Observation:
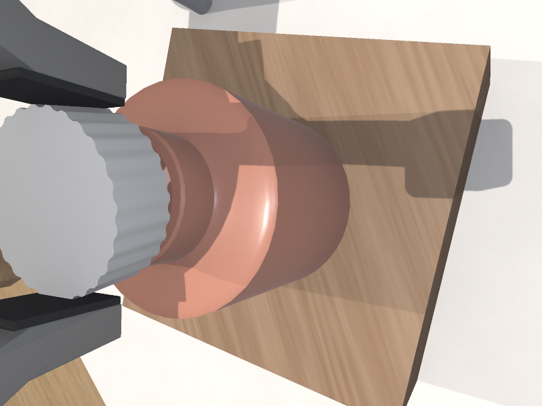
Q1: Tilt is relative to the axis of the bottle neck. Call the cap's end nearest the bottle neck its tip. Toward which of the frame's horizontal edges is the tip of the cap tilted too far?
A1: Toward the top edge
